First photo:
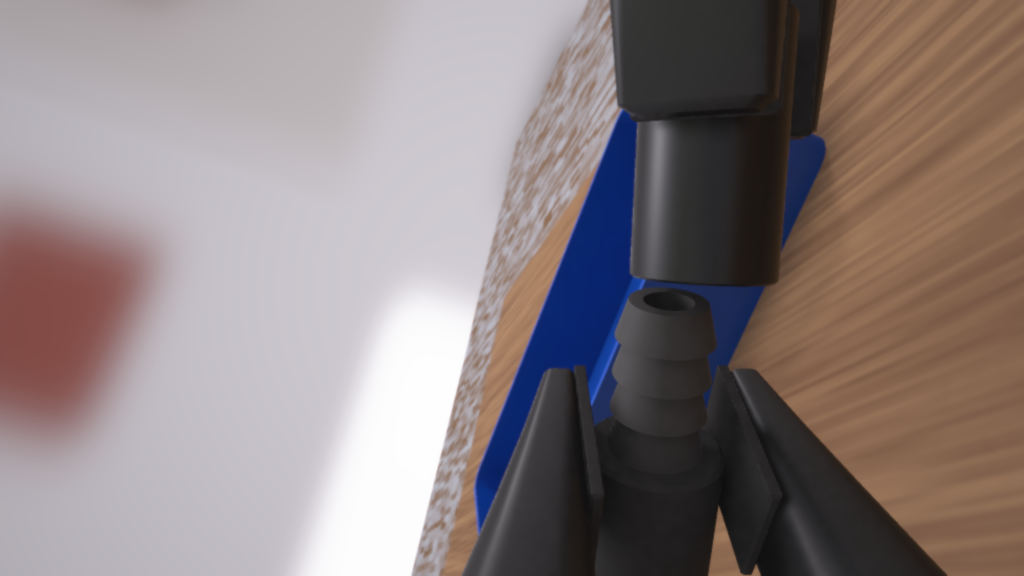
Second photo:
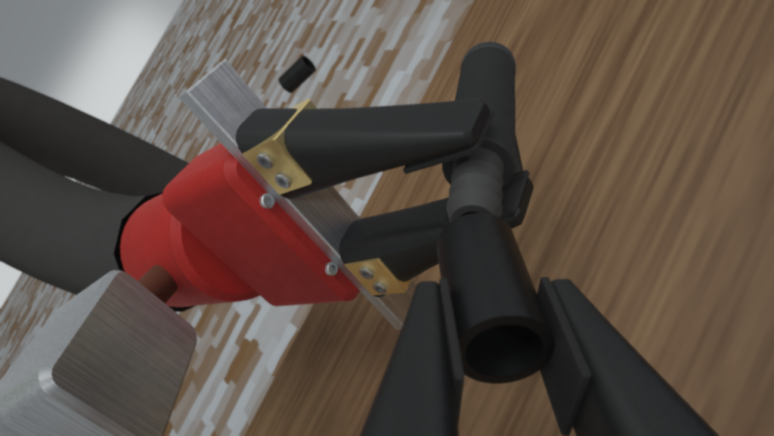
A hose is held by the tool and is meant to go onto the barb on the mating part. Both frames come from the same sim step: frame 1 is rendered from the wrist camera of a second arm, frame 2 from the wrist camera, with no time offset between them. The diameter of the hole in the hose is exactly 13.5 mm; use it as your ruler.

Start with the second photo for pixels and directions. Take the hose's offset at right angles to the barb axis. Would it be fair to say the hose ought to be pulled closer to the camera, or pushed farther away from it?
pulled

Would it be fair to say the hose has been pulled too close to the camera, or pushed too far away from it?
pushed

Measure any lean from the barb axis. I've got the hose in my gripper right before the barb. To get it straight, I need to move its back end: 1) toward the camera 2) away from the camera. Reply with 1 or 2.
2

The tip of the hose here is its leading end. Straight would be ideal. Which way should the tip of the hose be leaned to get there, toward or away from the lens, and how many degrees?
Toward the lens, 6.4°

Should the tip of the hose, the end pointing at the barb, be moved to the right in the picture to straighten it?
Yes

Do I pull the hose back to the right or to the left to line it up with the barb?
left

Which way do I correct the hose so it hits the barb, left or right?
left

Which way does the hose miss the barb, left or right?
right
